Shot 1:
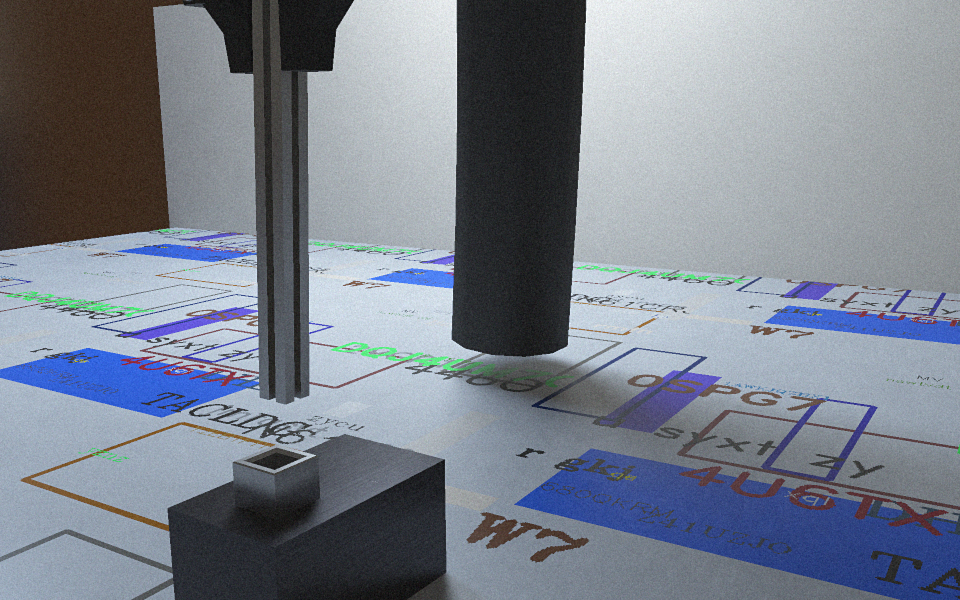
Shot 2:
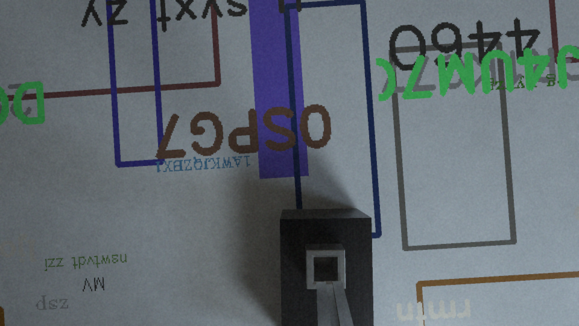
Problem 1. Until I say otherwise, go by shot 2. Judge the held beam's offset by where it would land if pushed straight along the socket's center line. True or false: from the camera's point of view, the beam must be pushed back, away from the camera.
False
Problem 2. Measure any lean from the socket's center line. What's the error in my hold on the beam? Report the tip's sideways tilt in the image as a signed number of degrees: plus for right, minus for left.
3°
